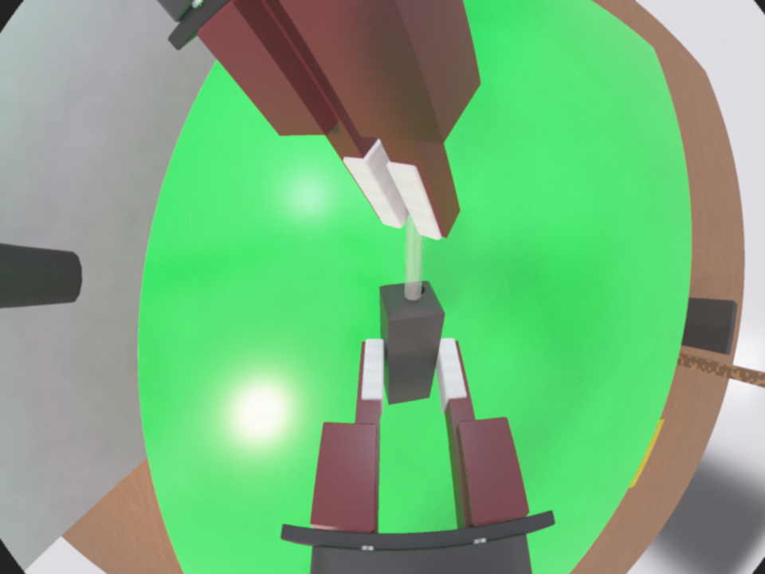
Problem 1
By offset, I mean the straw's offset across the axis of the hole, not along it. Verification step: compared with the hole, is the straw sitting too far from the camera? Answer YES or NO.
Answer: NO
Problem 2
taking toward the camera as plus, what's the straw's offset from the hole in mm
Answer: +6 mm
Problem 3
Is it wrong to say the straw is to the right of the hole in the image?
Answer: Yes
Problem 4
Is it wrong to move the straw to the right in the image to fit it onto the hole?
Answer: No
